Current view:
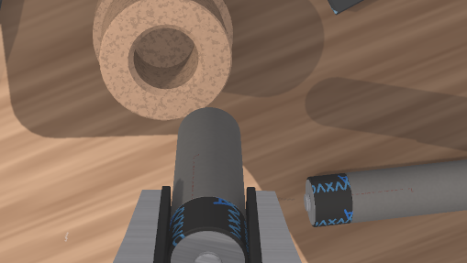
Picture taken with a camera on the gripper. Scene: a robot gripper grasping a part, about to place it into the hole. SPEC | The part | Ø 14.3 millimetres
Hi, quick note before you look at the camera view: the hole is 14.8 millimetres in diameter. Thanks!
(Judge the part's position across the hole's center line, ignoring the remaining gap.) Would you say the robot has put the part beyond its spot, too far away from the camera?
Yes

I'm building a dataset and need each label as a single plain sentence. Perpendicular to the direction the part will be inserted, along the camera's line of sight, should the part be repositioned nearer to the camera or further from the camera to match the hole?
It should be repositioned nearer to the camera.

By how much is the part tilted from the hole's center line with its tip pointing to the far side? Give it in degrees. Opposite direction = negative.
1

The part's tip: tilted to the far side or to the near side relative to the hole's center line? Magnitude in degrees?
Far side, 1 deg

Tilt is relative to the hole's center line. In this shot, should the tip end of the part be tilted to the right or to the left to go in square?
It should be tilted to the left.

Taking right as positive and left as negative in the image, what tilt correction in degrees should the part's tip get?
-5°

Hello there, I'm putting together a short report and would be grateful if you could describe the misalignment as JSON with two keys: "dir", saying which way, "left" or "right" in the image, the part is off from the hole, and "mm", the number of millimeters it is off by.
{"dir": "right", "mm": 6.8}
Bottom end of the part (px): [209, 135]
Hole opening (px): [166, 61]
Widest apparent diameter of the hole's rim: 65 px
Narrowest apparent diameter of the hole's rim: 61 px
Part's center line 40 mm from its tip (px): [208, 230]
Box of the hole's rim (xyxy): [133, 30, 198, 91]
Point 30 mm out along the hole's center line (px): [173, 118]
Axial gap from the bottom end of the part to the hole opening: 7.8 mm
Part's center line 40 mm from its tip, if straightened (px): [229, 232]
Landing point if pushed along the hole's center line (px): [206, 120]
